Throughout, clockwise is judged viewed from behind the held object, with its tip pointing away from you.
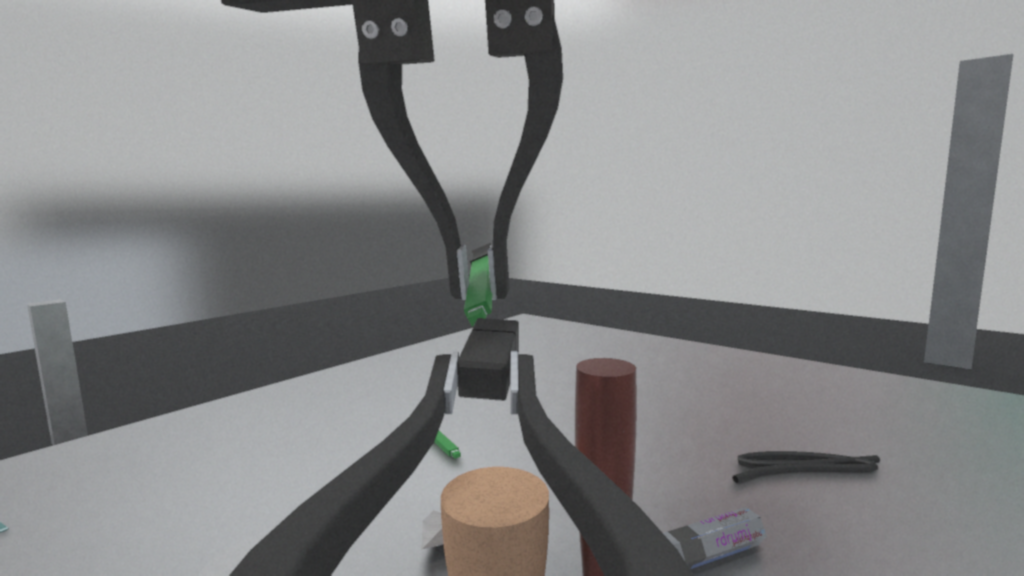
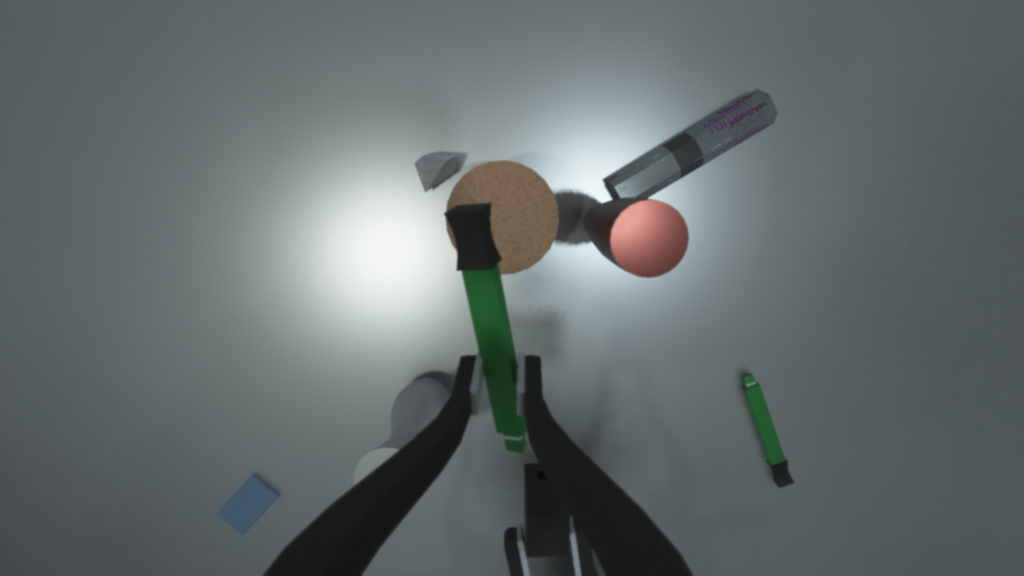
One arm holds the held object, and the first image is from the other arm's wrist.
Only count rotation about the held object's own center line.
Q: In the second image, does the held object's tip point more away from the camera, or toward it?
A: away

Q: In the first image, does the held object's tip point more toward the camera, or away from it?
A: toward

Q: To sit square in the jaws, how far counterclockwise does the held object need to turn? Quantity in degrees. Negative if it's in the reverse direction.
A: +20
